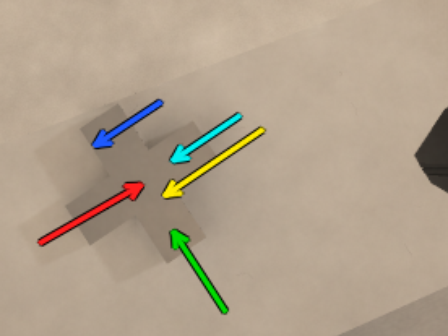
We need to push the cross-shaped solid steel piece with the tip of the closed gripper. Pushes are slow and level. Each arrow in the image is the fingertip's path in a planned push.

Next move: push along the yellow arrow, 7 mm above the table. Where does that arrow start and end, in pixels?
From [262, 130] to [165, 195]

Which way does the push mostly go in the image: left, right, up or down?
left

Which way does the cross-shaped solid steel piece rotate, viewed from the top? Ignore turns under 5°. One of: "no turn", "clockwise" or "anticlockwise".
clockwise
